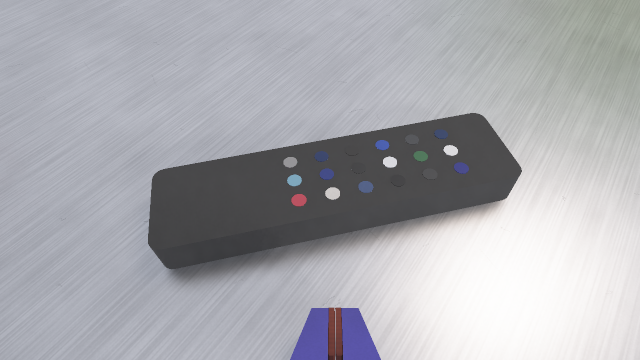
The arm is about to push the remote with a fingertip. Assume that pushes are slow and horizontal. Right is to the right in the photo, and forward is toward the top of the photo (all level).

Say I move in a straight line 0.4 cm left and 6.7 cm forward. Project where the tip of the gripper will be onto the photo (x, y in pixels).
[324, 178]

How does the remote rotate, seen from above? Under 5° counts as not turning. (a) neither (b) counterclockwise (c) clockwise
c

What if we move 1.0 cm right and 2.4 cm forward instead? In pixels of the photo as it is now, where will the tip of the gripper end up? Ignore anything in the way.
[357, 256]

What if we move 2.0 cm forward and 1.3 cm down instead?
[334, 277]
